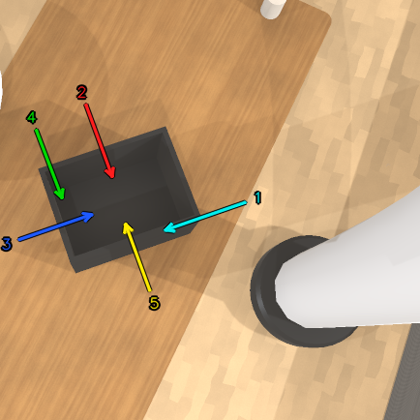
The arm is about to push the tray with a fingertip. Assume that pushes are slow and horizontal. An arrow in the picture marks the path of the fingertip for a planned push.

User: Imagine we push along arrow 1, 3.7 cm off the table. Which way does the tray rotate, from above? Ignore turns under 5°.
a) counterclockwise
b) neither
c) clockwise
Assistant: c
